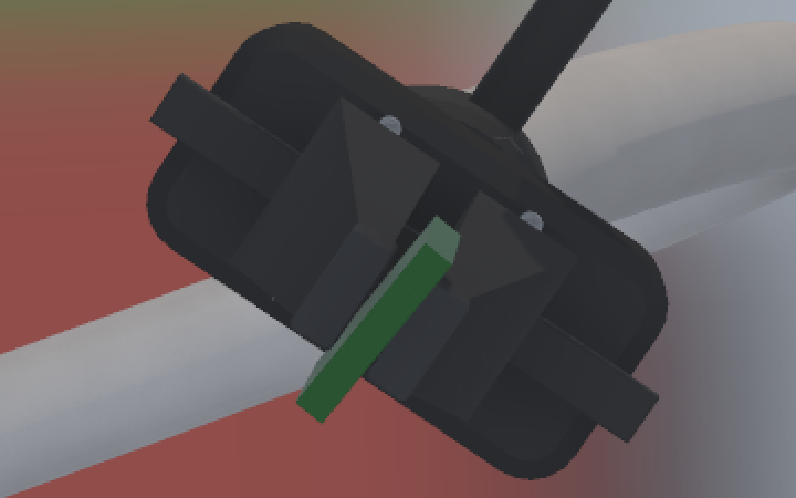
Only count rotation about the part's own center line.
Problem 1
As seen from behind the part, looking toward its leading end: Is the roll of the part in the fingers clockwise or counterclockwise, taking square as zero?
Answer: Counterclockwise
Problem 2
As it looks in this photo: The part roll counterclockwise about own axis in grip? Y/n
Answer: No
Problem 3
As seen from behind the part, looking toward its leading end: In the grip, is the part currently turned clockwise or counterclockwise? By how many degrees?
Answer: Counterclockwise, 5°
